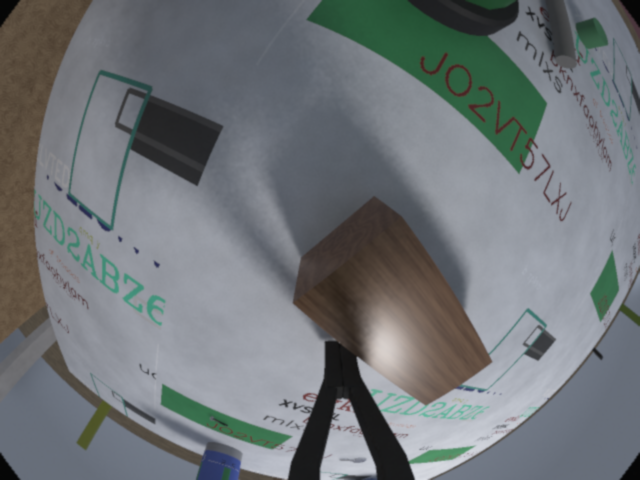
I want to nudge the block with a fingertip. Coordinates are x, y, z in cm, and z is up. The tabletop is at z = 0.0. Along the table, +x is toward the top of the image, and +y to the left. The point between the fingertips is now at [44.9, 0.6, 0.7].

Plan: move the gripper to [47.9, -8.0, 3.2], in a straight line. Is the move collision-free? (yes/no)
no

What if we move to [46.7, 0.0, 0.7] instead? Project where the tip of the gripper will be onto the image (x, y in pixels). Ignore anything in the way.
[350, 325]
